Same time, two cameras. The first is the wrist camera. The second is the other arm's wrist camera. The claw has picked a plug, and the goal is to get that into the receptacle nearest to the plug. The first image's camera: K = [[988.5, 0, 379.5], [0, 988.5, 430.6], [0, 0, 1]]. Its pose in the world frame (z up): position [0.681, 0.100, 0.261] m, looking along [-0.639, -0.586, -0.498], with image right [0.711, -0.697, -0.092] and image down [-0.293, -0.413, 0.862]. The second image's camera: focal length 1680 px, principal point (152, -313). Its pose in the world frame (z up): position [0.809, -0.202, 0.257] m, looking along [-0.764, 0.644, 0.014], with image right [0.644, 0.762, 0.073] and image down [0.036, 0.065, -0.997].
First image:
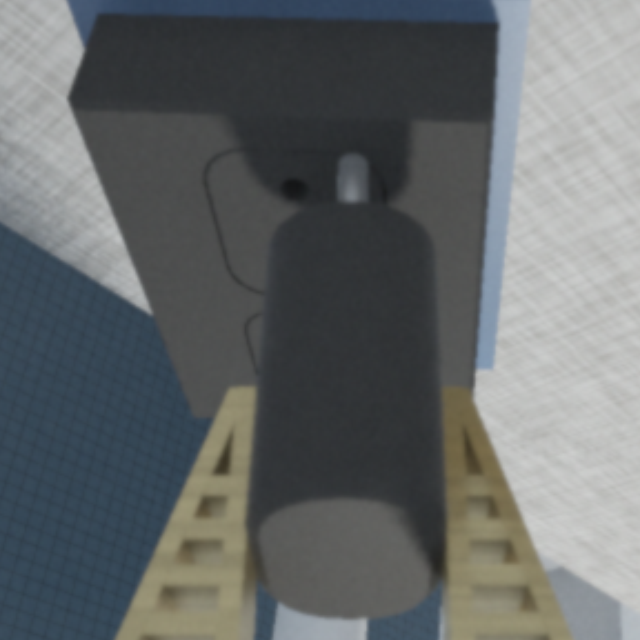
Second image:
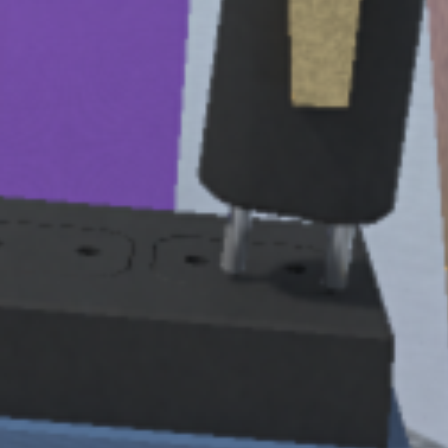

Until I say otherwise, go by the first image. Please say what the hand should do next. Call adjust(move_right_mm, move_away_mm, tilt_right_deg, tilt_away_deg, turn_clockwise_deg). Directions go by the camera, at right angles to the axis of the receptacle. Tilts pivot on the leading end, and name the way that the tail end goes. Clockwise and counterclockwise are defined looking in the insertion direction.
adjust(-7.9, 8.3, -5, 4, -2)
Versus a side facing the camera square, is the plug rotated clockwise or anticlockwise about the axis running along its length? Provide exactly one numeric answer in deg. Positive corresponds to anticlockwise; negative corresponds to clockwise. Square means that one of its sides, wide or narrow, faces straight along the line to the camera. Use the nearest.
2
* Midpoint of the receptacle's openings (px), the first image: (301, 231)
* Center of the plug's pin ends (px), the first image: (354, 209)
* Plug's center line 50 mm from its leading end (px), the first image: (349, 481)
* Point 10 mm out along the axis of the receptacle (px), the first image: (293, 278)
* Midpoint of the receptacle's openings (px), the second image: (245, 264)
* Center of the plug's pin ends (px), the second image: (282, 278)
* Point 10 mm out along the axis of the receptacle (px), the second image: (249, 212)
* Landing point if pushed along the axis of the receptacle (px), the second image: (282, 283)
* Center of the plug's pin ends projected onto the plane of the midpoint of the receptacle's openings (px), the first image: (355, 205)
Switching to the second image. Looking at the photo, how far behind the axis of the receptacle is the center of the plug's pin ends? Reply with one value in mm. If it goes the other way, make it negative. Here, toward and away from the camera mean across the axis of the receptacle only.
-9.0
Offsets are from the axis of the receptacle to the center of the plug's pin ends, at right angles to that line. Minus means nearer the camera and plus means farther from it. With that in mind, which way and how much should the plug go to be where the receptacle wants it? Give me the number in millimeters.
+9.0 mm
